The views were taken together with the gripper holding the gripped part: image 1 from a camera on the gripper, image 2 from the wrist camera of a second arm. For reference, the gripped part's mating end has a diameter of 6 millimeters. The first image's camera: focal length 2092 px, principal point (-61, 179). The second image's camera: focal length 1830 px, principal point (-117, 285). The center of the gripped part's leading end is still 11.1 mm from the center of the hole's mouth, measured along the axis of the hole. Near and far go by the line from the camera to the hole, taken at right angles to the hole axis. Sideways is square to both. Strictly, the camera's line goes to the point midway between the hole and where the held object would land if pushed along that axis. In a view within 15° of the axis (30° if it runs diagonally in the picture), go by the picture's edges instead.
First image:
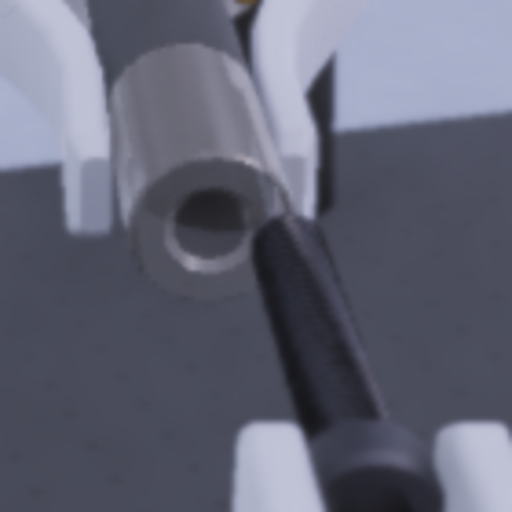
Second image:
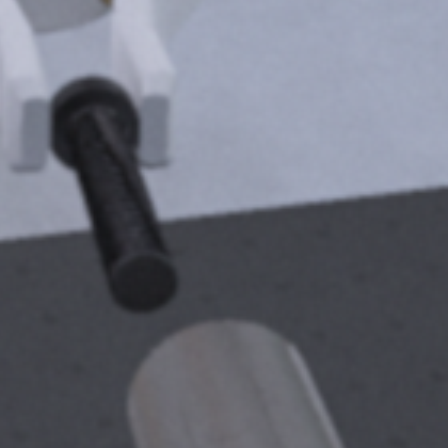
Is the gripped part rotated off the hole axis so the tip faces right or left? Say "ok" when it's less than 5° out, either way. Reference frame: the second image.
ok

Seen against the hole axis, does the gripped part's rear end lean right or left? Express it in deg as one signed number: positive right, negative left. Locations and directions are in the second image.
0
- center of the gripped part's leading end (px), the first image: (286, 244)
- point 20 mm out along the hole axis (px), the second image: (175, 281)
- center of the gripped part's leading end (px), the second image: (144, 283)
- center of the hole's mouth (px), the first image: (211, 230)
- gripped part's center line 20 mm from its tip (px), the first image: (329, 378)
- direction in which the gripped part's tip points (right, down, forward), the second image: [0.02, 0.46, -0.89]
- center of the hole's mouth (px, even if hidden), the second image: (218, 397)
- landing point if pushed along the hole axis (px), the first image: (266, 181)
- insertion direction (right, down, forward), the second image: [0.02, 0.46, -0.89]

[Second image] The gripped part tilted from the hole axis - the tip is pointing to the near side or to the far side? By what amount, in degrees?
0°

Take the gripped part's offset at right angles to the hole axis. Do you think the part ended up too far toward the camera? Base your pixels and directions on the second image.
Yes

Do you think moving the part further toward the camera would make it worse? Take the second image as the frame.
Yes
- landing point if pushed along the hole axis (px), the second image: (166, 349)
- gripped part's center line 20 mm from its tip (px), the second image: (111, 185)
